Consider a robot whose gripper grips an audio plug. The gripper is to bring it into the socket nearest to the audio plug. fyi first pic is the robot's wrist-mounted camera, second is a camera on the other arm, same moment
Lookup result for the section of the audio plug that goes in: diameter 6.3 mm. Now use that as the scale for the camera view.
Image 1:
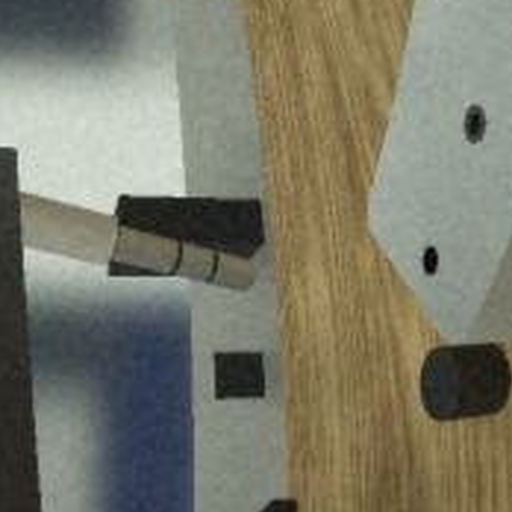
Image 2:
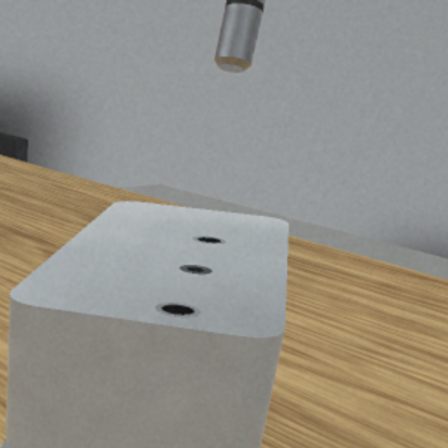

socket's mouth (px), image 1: (430,260)
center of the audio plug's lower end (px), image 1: (250,277)
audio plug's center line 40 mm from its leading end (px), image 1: (55,227)
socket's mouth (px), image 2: (177,309)
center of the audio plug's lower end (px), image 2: (231,68)
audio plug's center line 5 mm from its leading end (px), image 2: (238,36)
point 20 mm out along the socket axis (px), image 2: (191,207)
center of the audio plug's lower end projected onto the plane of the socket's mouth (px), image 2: (194,314)
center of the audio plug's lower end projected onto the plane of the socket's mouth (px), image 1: (435,276)
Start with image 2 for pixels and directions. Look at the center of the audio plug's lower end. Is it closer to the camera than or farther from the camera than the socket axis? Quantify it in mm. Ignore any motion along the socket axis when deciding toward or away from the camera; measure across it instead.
closer, 1.9 mm
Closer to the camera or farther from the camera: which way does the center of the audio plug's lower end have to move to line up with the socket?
farther
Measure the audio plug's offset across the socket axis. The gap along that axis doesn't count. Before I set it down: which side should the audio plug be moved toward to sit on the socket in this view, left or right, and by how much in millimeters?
Left, 3.5 millimeters
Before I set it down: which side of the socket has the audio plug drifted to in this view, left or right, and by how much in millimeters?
Right, 3.5 millimeters
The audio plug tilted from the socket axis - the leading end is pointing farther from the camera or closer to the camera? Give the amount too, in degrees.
closer, 16 deg
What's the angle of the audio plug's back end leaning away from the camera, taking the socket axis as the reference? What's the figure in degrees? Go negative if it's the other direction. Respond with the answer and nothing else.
16
